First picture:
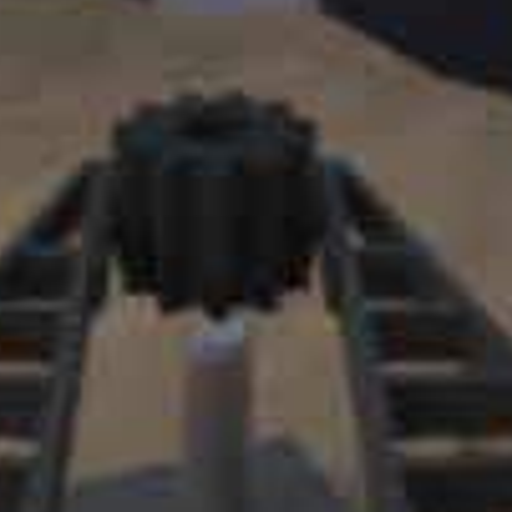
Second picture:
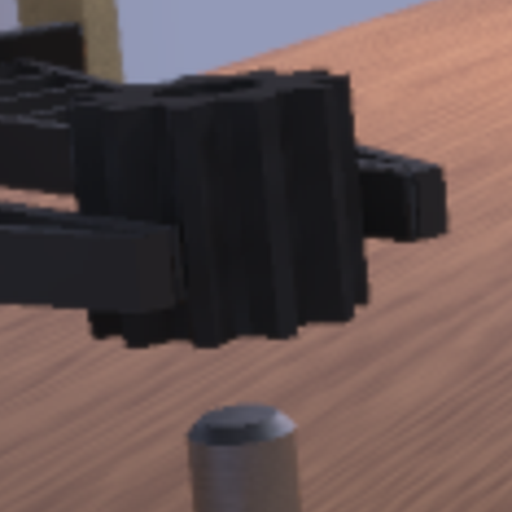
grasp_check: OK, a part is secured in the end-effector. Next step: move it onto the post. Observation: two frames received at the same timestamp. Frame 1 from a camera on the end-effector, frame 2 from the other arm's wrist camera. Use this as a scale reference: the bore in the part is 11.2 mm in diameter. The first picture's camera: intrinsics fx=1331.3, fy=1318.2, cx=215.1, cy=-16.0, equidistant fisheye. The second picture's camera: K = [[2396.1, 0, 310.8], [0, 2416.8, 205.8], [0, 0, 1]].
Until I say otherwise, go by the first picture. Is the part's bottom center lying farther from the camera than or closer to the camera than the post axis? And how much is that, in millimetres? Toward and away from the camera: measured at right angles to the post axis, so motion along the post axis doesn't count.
0.0 mm
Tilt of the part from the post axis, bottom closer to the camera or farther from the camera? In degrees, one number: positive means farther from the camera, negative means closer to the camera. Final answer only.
1.1
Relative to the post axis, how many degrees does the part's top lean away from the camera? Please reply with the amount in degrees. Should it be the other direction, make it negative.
-1.1
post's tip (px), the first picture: [216, 332]
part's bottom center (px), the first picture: [216, 272]
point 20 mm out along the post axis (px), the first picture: [216, 209]
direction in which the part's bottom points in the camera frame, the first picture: [0.01, 0.96, 0.29]
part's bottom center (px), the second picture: [229, 316]
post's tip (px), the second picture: [239, 414]
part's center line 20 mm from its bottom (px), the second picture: [209, 115]
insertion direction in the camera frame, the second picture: [0.09, 0.98, 0.18]
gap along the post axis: 10.0 mm
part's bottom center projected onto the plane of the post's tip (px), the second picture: [239, 414]
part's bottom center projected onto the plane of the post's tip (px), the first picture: [216, 332]
